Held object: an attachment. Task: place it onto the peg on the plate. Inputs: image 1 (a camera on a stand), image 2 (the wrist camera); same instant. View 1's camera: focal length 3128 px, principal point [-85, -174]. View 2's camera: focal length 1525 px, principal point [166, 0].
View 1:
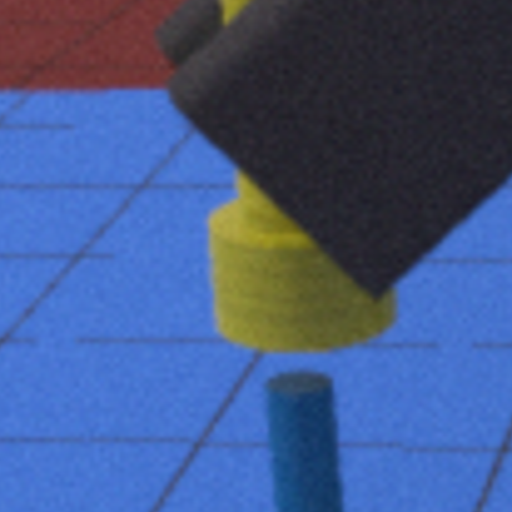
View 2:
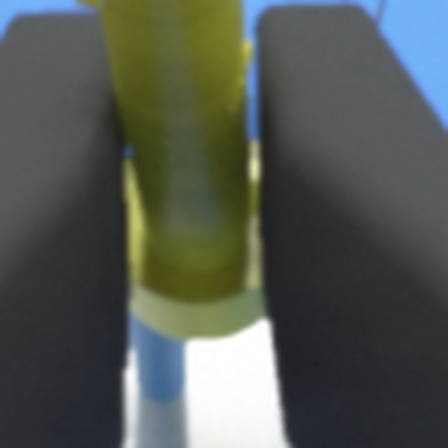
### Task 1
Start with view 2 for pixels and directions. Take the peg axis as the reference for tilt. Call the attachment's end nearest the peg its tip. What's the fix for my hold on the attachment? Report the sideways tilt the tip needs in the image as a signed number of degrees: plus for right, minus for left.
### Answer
-3°
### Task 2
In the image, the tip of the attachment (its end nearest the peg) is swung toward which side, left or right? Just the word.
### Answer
right
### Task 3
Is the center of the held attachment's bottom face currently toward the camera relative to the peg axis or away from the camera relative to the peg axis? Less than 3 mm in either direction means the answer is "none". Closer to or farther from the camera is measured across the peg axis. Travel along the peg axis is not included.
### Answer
none
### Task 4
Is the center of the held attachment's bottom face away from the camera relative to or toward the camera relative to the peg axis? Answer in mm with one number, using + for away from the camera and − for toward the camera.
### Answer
-1.4
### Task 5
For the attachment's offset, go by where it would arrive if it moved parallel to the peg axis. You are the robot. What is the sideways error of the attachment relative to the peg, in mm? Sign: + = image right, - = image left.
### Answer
+4.3 mm
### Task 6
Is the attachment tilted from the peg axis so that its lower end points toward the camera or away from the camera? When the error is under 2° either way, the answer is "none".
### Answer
none
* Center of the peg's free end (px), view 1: [298, 382]
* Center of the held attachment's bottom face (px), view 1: [306, 321]
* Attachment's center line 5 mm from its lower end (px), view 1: [302, 264]
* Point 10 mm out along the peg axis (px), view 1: [288, 265]
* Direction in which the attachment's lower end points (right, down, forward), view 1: [0.10, 0.98, 0.20]
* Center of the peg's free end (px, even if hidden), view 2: [154, 261]
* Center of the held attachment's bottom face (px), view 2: [204, 257]
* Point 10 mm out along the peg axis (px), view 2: [150, 212]
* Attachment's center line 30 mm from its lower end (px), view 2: [182, 84]
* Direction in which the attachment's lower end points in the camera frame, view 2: [0.07, 0.53, 0.85]
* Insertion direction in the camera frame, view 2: [0.02, 0.53, 0.85]
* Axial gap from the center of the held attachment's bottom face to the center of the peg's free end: 3.7 mm
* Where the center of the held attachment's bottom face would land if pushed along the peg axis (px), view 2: [204, 274]
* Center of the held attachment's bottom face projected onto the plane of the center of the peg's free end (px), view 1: [310, 364]
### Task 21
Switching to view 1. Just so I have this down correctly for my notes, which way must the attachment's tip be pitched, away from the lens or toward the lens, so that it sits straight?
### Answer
Toward
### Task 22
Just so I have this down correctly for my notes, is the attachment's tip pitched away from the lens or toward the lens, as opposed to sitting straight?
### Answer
Away
